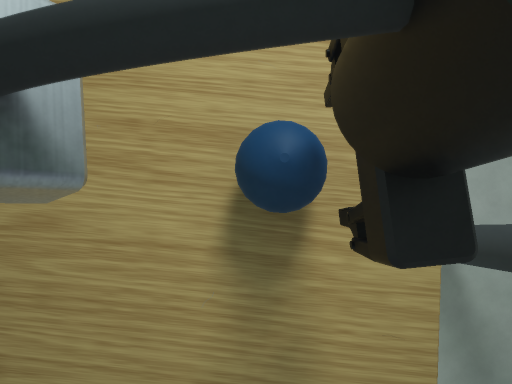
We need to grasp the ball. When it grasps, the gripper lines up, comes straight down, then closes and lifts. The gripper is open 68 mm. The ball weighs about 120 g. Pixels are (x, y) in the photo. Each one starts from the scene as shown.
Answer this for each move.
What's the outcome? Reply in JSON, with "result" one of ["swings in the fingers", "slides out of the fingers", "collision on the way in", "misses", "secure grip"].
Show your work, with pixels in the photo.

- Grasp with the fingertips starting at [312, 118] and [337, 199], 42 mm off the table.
Way in: clear.
The fingers overlap it by 18 mm from their tips.
They meet a corner or a slope.
That's too steep for friction to hold.
Answer: {"result": "slides out of the fingers"}

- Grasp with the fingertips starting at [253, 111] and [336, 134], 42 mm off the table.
Way in: clear.
The fingers overlap it by 16 mm from their tips.
They meet a corner or a slope.
That's too steep for friction to hold.
Answer: {"result": "slides out of the fingers"}
